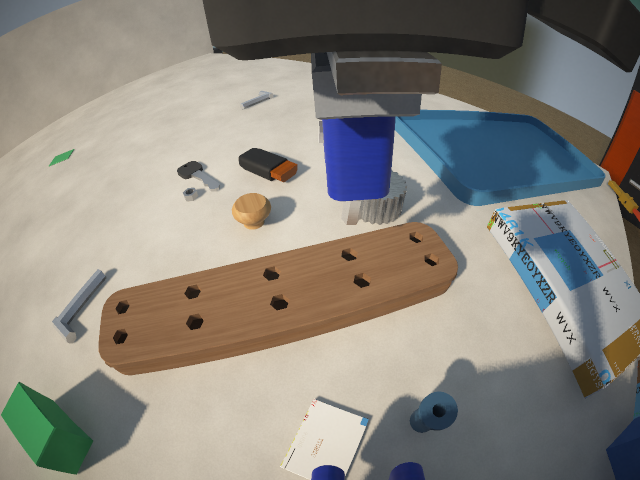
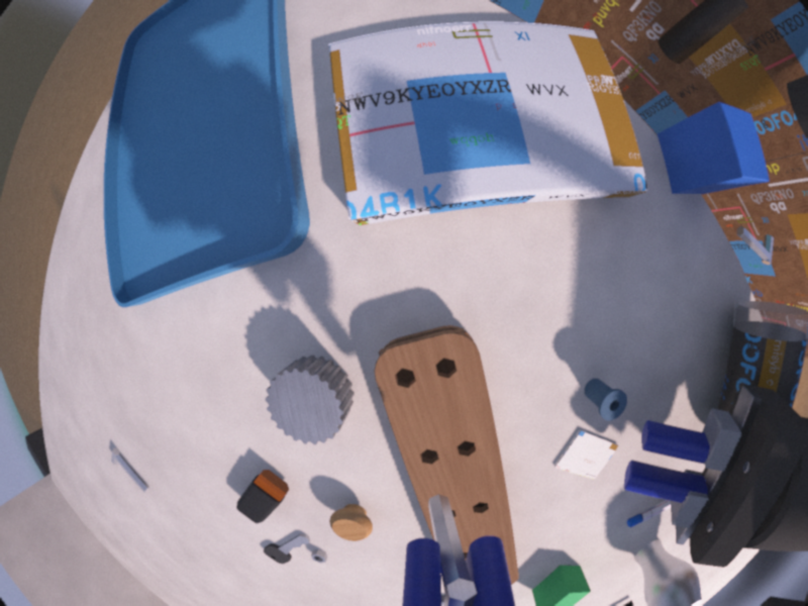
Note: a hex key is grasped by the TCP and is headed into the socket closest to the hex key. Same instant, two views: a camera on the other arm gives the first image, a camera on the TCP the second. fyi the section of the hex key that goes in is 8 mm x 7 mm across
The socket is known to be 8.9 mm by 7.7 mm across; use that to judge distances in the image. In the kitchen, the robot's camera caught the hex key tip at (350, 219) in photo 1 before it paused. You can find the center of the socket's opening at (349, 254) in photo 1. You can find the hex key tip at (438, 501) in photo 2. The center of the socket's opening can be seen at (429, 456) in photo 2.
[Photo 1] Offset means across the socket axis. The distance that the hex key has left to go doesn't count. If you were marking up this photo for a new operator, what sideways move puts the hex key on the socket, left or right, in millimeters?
Right, 1.2 mm
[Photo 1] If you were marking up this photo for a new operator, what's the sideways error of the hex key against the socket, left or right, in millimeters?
Left, 1.2 mm
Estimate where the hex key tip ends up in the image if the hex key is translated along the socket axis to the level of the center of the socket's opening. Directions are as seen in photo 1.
(346, 260)
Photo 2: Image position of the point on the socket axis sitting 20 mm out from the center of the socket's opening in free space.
(428, 485)
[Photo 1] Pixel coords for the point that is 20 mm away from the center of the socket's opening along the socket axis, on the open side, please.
(352, 225)
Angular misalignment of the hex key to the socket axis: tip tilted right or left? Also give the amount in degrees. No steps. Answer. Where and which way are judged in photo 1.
left, 3.4°
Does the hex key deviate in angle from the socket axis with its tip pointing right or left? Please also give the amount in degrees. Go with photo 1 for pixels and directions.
left, 3.4°
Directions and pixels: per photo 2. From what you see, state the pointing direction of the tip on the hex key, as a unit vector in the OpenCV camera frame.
[-0.05, -0.10, 0.99]
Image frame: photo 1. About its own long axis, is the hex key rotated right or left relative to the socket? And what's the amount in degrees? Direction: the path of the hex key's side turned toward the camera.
left, 15.8°
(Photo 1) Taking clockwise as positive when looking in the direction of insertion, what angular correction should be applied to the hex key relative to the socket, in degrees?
-15.8°
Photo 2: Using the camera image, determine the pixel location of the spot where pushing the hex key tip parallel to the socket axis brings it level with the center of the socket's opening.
(437, 460)
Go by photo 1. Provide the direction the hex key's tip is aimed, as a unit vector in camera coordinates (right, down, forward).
[-0.04, 0.59, 0.81]
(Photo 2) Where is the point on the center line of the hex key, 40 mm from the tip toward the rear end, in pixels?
(457, 587)
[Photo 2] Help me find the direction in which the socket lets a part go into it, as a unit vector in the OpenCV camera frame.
[0.07, -0.14, 0.99]
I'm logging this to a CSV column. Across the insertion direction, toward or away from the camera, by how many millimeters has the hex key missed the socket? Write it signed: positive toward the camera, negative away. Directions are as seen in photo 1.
3.8
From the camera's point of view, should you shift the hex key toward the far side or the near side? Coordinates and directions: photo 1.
The far side
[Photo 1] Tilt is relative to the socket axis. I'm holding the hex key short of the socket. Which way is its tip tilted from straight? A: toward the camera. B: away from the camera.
B
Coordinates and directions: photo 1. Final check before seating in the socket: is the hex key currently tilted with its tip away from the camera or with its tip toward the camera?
It is tilted with its tip 6.8° away from the camera.
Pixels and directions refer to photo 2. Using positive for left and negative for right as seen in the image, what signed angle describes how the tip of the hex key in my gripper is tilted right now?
7.4°
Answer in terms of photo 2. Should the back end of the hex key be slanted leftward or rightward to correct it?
It should be slanted leftward.
